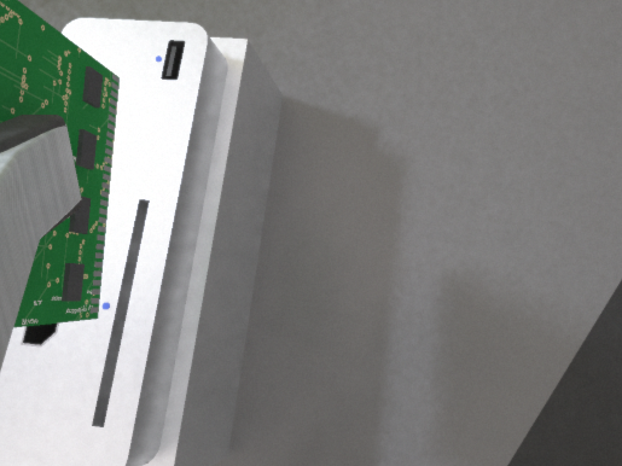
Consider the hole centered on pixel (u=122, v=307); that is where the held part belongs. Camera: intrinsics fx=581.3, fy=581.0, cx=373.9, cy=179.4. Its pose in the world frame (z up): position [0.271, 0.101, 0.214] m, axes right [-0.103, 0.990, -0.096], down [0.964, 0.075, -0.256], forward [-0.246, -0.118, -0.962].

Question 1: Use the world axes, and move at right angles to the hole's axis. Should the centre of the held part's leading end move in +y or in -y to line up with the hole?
-y
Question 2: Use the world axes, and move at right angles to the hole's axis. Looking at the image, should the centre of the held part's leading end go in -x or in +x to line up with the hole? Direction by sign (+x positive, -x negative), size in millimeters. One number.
+25.5
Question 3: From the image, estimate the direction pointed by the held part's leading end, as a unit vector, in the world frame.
[-0.07, -0.06, -1.00]
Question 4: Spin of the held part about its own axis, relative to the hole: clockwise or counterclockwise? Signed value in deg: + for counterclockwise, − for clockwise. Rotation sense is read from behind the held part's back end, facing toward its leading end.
+5
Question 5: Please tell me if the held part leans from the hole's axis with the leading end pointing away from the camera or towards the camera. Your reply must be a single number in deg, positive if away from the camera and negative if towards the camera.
+4
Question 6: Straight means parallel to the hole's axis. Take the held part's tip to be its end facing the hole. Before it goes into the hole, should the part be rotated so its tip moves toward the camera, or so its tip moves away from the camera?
It should be rotated so its tip moves toward the camera.
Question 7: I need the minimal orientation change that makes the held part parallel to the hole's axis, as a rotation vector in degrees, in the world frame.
[4, -4, 0]
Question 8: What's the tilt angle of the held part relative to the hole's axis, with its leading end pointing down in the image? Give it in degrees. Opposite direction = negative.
-4
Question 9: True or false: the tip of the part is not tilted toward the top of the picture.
False
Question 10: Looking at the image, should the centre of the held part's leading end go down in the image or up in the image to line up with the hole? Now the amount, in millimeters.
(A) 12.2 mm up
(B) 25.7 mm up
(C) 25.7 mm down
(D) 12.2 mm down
C
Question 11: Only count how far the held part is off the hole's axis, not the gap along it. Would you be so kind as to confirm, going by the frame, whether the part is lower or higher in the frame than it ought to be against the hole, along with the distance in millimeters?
Higher, 25.7 mm
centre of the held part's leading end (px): (106, 193)
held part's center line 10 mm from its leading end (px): (84, 186)
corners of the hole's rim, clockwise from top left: (138, 198), (150, 199), (103, 427), (91, 426)
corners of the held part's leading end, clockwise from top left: (113, 81), (120, 81), (98, 314), (91, 314)
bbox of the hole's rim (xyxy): [91, 198, 150, 427]
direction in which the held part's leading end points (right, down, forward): [0.04, 0.18, 0.98]
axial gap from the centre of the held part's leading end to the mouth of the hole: 23.5 mm
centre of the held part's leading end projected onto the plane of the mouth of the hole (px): (153, 213)
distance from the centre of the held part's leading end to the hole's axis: 25.7 mm
